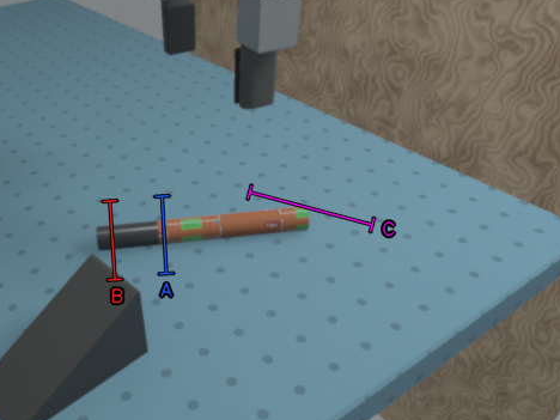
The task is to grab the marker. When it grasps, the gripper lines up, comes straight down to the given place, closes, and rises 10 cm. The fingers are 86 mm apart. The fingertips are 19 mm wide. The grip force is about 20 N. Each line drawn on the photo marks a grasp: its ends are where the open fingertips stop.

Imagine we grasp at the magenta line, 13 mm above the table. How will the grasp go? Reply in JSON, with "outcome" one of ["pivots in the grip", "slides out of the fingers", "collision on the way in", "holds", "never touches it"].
{"outcome": "slides out of the fingers"}
